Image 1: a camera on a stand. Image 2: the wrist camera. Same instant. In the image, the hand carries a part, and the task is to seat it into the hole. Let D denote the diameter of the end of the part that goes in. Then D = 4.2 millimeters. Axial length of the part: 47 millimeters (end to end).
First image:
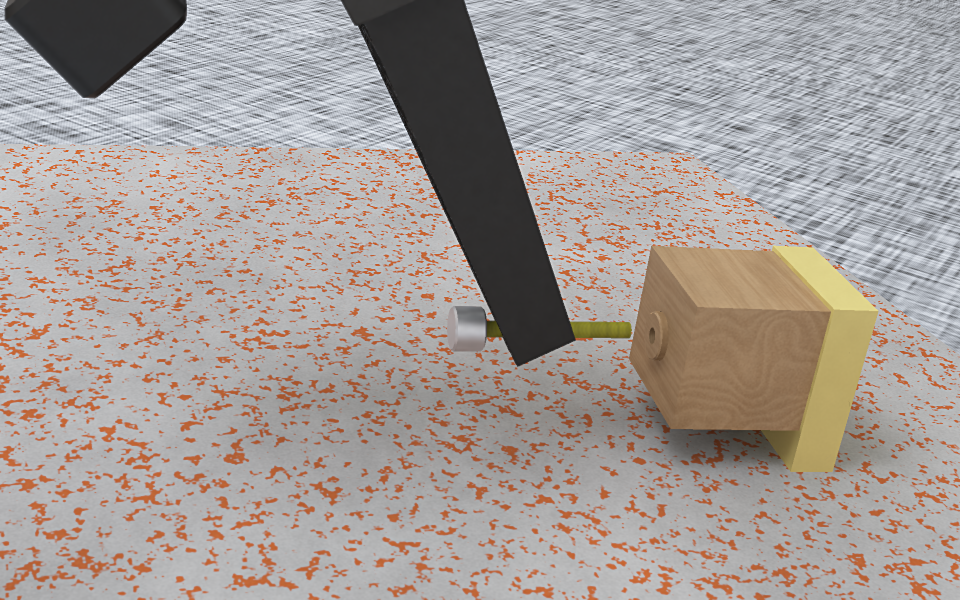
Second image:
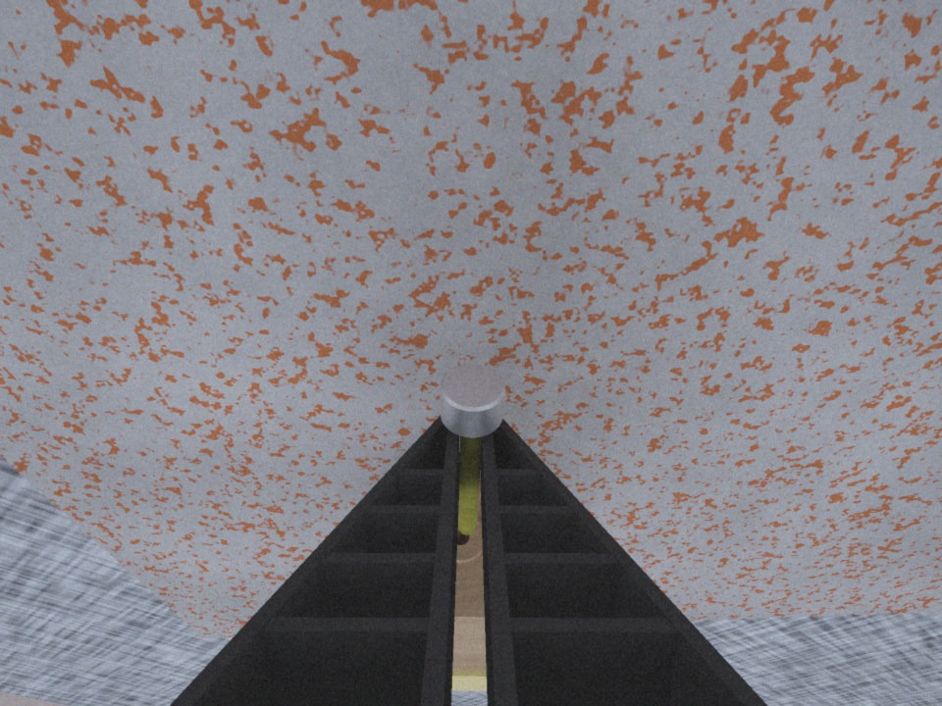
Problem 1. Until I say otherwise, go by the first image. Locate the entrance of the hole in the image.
(652, 335)
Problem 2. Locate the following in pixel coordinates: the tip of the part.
(628, 330)
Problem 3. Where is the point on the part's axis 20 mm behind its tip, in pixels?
(554, 329)
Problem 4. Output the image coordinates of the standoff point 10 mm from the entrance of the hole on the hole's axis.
(615, 334)
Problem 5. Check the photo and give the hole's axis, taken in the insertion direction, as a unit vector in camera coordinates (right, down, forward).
[0.98, 0.03, 0.22]
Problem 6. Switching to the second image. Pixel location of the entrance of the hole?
(460, 536)
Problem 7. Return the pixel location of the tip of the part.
(467, 526)
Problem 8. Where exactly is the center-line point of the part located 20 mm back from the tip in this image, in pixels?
(469, 474)
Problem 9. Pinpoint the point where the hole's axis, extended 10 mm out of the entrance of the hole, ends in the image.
(461, 514)
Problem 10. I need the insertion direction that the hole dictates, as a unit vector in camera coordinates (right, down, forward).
[-0.04, 0.72, 0.70]
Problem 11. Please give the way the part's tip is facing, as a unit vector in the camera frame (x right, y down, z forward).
[-0.02, 0.73, 0.69]
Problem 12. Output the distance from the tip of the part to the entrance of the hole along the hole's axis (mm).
6.0
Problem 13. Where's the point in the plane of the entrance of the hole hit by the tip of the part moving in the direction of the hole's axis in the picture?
(466, 539)
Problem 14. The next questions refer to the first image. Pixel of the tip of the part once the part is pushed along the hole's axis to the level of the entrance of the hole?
(650, 330)
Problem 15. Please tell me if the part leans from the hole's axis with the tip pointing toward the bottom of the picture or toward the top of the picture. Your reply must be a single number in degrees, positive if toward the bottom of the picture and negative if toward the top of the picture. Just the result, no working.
-1
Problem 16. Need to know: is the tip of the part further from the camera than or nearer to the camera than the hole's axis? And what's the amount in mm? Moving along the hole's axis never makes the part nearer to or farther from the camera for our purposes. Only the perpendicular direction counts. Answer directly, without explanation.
1.0 mm further
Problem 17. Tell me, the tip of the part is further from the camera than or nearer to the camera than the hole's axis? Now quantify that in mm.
1.0 mm further
